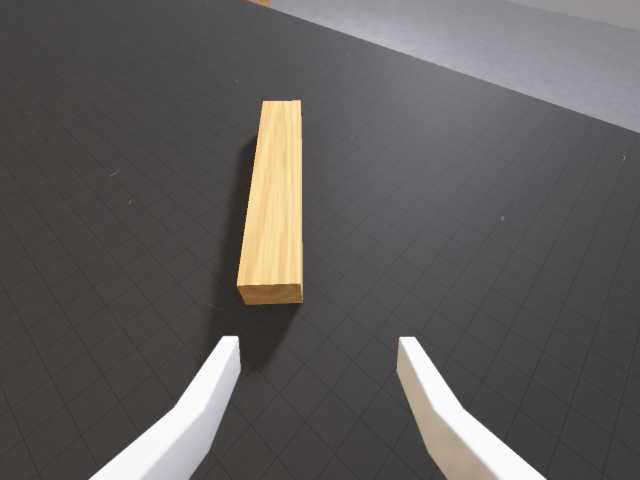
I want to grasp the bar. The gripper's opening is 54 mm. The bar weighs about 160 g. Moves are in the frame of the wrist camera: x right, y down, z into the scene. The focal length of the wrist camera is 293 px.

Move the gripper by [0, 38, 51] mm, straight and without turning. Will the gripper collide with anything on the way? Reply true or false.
false
